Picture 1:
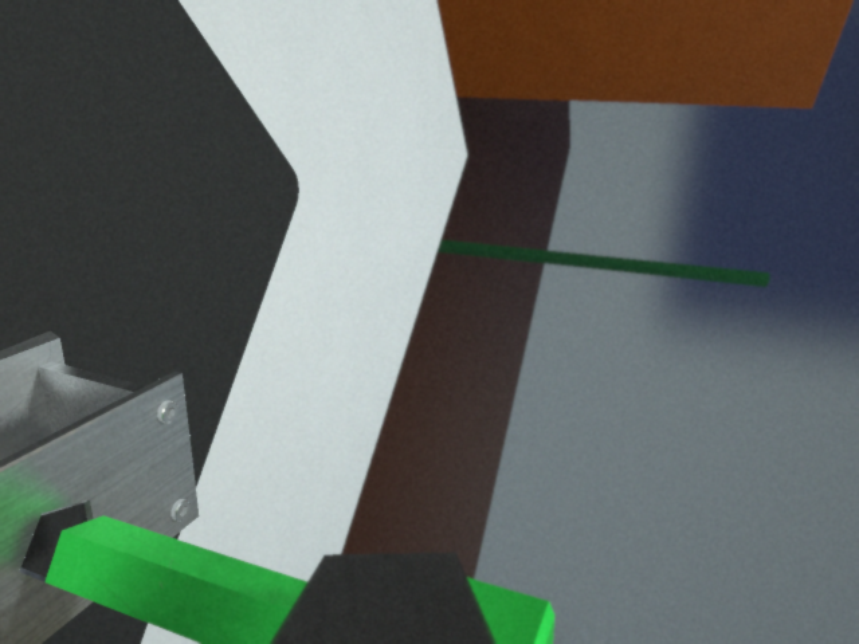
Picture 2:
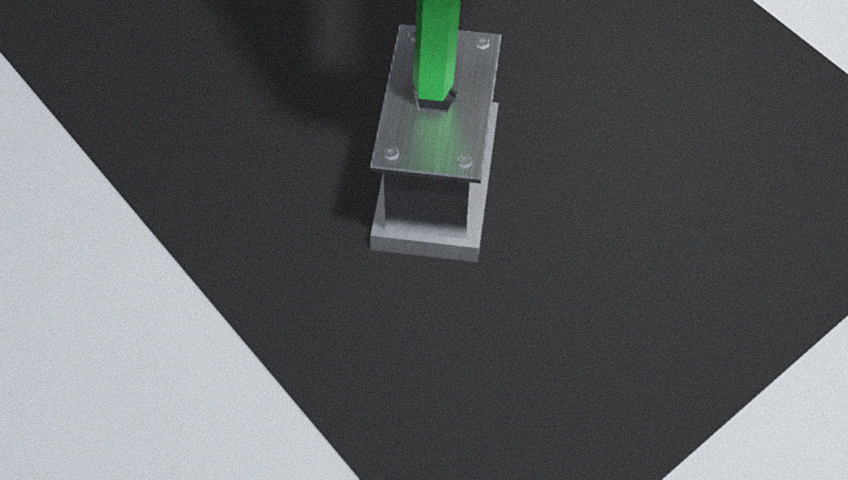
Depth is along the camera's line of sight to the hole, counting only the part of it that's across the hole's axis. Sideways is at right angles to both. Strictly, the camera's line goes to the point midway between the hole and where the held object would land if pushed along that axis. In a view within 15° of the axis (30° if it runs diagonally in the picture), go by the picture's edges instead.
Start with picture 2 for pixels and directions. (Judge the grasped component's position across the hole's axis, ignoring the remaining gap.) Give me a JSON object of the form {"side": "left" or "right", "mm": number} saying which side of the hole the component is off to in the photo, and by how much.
{"side": "left", "mm": 0.8}
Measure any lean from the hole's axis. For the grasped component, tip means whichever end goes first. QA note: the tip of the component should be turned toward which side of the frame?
Right
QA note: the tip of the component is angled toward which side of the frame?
Left
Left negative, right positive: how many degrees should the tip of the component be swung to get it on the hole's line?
2°
